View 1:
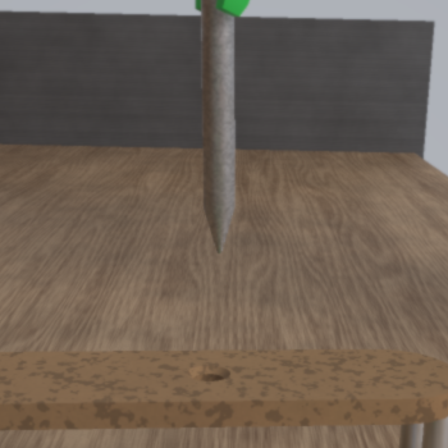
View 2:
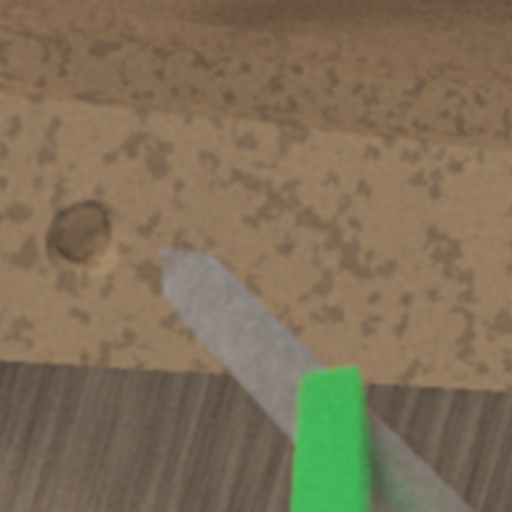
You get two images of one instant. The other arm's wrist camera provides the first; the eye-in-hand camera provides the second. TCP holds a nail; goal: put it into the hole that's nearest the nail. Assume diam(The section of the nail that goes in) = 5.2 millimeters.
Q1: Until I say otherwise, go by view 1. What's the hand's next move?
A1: Move the nail 1.6 mm to the left and 7.8 mm further from the camera. Then guide it straight in.
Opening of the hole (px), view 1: (208, 373)
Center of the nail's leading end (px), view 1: (219, 252)
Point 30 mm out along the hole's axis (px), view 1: (210, 213)
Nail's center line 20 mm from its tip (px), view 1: (218, 133)
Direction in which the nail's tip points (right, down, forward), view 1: [0.00, 0.94, 0.34]
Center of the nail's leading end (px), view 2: (164, 251)
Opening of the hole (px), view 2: (86, 240)
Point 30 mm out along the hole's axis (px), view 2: (176, 366)
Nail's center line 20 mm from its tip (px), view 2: (246, 337)
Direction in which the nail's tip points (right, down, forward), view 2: [-0.39, -0.17, 0.91]
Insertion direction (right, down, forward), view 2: [-0.36, -0.20, 0.91]
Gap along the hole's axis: 24.8 mm
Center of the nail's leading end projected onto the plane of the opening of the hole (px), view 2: (90, 160)
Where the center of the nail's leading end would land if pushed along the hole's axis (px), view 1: (217, 389)
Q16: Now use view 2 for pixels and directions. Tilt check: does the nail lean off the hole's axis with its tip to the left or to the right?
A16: Left
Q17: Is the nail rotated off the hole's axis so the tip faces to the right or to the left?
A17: Left
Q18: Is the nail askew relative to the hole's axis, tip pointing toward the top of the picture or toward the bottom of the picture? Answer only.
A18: Down
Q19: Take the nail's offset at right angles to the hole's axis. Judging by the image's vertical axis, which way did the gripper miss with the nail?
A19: Up
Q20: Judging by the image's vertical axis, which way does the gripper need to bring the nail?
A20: Down
